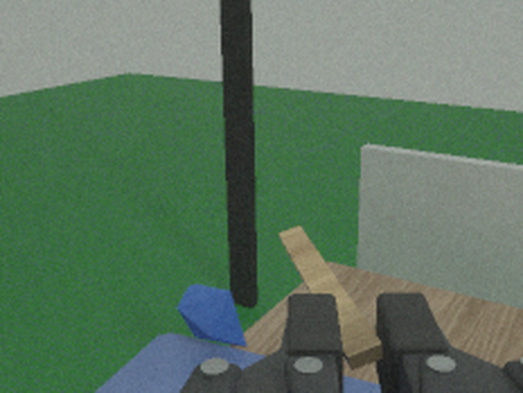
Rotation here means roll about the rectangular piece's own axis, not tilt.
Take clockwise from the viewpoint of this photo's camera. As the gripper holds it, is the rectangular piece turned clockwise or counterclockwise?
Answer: counterclockwise
